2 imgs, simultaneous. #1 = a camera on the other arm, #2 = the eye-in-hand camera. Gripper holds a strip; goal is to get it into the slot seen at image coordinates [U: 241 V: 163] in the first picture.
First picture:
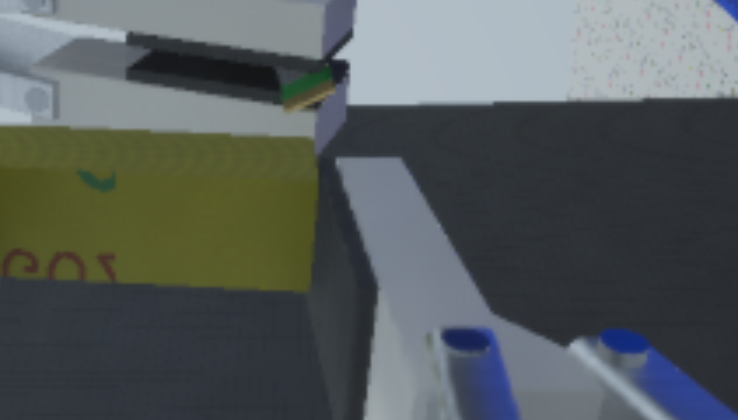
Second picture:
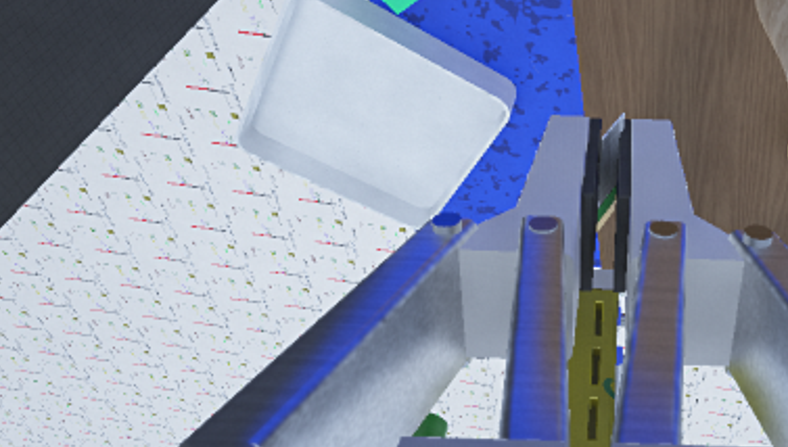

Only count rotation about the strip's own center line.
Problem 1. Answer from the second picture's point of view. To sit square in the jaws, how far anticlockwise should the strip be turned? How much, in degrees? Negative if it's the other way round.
+28
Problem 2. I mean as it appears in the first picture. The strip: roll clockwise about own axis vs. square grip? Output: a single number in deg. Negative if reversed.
-28
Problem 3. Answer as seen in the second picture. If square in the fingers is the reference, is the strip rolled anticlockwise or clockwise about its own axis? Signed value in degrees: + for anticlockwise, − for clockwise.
-28
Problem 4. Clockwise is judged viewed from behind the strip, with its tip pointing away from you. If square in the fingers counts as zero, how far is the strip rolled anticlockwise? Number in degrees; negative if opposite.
-28
